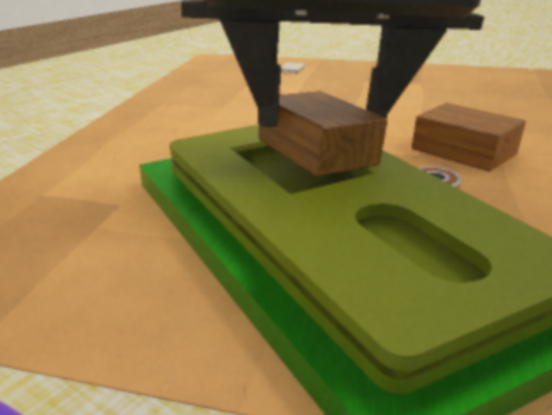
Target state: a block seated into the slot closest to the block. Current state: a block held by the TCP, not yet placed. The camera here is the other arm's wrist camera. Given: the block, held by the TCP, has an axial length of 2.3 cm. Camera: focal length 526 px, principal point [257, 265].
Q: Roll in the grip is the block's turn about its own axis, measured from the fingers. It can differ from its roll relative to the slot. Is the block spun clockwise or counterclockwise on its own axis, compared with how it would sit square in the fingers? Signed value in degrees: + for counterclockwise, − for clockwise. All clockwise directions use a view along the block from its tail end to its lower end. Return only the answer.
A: 25
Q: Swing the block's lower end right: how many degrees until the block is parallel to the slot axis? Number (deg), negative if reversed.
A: 3
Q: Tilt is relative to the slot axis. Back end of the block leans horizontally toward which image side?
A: Right
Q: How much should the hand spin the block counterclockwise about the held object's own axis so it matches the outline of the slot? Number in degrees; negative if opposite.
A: -2
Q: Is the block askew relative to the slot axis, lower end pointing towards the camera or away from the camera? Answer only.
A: towards
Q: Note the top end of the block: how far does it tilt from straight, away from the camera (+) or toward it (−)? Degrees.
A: 2°
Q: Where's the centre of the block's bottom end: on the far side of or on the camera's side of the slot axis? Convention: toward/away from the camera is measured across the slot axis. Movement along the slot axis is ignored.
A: far side
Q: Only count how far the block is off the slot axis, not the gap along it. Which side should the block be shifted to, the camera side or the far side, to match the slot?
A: The camera side, 7 mm.
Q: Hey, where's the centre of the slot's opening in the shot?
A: [298, 159]
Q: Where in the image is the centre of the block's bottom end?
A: [316, 152]
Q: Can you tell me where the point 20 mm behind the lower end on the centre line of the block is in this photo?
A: [320, 112]
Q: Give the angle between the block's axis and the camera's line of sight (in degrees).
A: 71°
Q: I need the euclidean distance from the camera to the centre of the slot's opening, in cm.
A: 26.6 cm
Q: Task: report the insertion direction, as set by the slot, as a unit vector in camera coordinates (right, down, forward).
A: [0.01, 0.83, 0.56]
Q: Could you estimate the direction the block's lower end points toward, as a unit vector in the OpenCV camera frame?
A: [-0.05, 0.85, 0.53]
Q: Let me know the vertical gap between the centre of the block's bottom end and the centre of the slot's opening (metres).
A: 0.001 m
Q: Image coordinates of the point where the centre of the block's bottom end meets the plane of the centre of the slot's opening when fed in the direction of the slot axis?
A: [316, 155]
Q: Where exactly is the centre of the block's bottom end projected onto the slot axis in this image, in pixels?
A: [298, 157]
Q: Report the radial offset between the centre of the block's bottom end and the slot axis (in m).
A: 0.011 m
